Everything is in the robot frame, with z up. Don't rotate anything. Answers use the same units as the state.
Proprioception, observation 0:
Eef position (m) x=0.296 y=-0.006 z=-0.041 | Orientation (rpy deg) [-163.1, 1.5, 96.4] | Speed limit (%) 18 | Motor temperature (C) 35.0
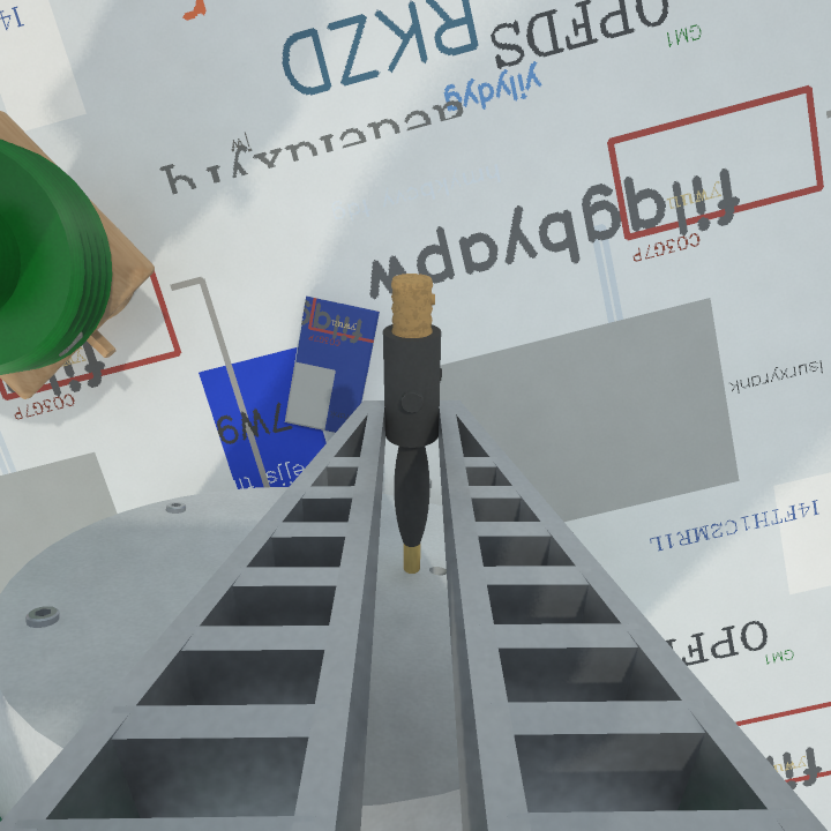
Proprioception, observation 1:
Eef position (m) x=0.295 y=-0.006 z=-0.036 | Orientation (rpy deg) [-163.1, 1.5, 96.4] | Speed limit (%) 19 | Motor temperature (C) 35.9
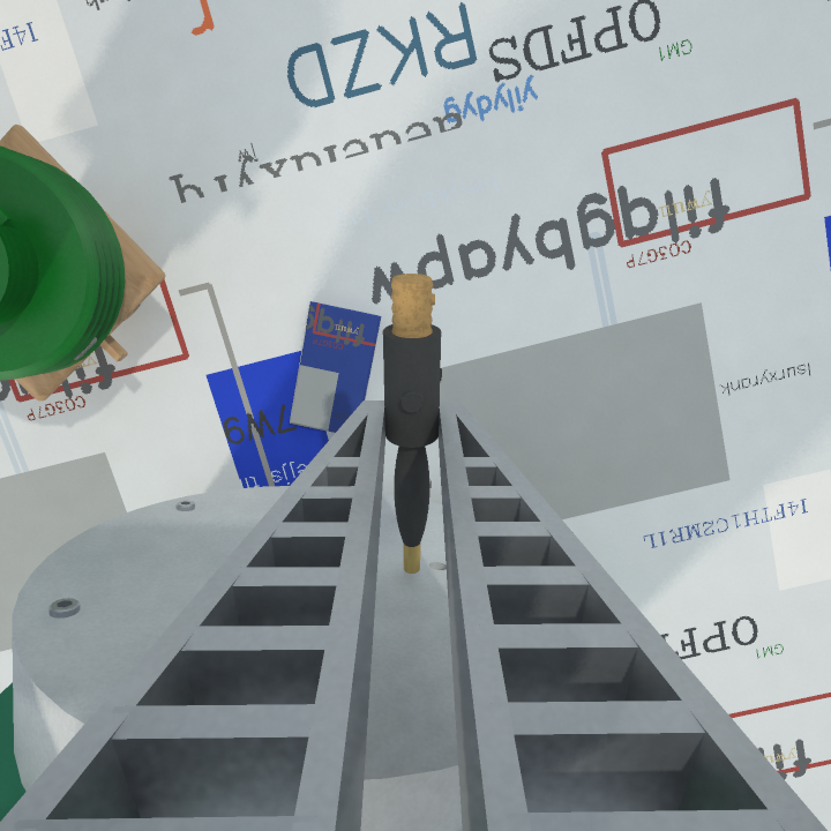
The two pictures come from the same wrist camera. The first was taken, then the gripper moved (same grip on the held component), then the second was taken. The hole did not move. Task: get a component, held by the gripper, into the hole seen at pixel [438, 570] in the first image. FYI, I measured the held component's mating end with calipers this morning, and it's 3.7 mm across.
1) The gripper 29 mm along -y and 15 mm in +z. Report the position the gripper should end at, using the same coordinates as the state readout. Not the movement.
x=0.295 y=-0.035 z=-0.021
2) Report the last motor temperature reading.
35.9 C
